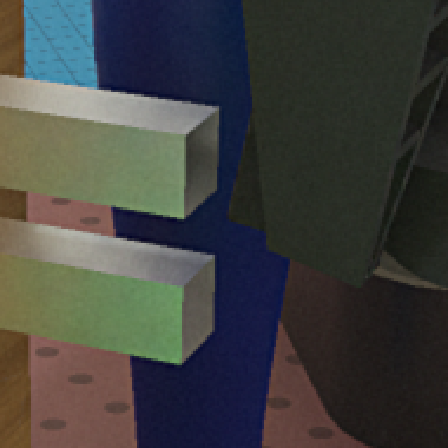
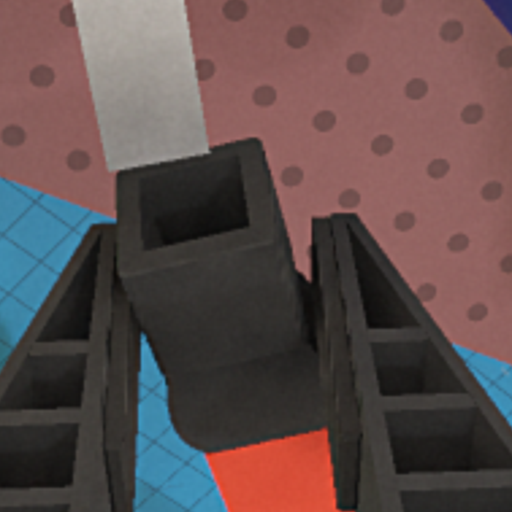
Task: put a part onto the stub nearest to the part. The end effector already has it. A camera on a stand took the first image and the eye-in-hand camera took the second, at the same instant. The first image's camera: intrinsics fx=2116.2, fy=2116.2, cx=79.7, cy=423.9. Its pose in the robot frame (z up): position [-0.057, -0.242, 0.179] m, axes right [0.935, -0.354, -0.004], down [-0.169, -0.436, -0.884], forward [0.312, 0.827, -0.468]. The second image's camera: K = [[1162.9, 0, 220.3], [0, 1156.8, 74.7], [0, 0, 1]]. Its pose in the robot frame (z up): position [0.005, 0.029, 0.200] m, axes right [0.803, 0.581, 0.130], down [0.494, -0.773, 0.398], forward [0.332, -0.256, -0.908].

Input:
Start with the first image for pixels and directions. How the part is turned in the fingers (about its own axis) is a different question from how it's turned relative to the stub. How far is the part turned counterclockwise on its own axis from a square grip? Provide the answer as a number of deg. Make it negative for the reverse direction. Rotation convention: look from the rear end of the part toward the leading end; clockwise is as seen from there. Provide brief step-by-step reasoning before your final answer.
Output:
Across its leading end, its midline runs from (243, 192) to (273, 68)
Square in the fingers, that would run from (244, 190) to (271, 70)
So it's rolled about 4° clockwise
Final answer: -4

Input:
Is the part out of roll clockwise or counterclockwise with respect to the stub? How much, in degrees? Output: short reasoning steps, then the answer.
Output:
Across its leading end, its midline runs from (243, 192) to (273, 68)
Matched to the stub, that would run from (242, 194) to (274, 66)
So it's rolled about 5° counterclockwise
Final answer: 5° counterclockwise

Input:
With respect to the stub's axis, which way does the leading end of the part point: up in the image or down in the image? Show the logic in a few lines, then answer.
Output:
Leading end at (258, 131)
20 mm back along its center line: (413, 179)
If it were straight, that would be at (413, 155)
The difference has a component of 23.5 px down in the image
At about 8.34 px/mm, that's 23.5 / 8.34 = 2.8 mm
Its rear end leans asin(2.8 / 20) = 8° that way, so its leading end points up in the image
Final answer: Up

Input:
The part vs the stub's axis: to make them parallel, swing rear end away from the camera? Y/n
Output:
No

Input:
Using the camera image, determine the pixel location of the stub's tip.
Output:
(201, 162)

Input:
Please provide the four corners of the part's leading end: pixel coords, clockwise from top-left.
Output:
(290, 40), (261, 162), (224, 223), (254, 97)

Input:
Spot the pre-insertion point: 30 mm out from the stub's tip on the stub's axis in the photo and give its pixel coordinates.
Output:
(434, 200)

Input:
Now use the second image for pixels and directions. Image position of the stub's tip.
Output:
(155, 139)

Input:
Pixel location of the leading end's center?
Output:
(192, 201)

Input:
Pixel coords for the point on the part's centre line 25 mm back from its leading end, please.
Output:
(242, 345)

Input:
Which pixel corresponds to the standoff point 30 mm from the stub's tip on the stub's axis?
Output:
(195, 354)

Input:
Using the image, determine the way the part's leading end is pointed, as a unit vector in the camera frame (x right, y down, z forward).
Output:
[-0.23, -0.77, -0.59]

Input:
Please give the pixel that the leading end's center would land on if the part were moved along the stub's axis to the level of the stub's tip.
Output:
(183, 152)

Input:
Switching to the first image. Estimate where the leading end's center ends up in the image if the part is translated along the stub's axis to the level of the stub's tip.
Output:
(210, 124)

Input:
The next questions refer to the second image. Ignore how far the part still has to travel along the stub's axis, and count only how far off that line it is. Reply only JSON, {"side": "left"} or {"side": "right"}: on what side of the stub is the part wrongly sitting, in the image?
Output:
{"side": "right"}

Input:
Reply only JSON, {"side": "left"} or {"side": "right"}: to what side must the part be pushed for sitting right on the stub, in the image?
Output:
{"side": "left"}
